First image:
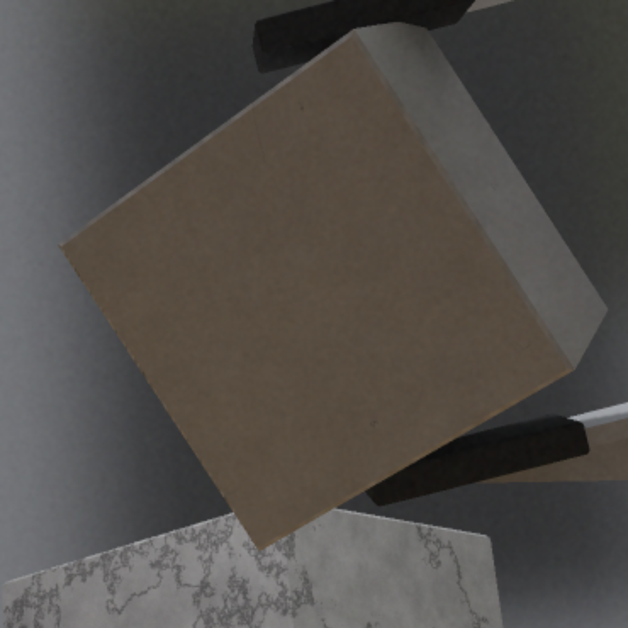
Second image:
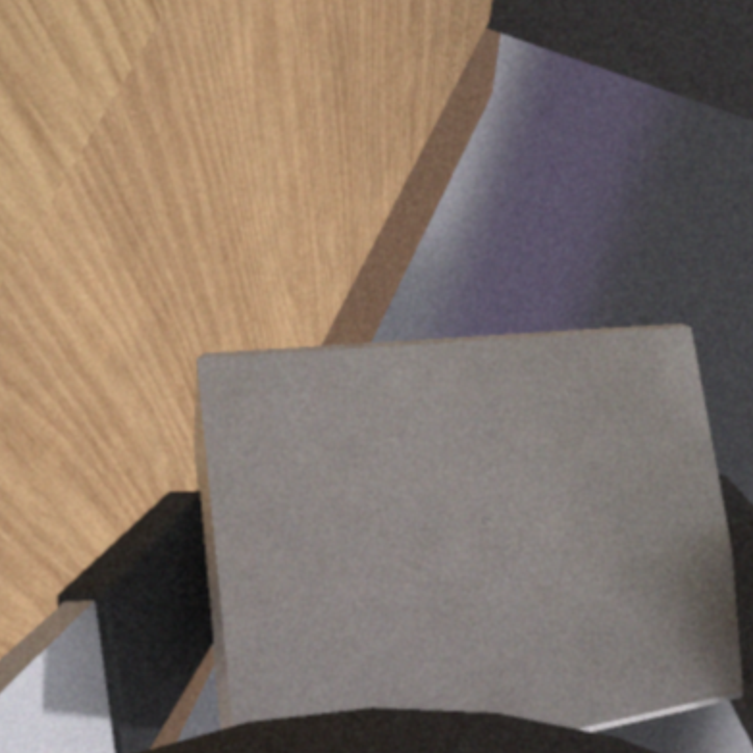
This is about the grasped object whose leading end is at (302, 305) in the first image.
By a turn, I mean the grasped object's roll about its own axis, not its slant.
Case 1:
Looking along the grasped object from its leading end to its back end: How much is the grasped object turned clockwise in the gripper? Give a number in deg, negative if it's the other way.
-18
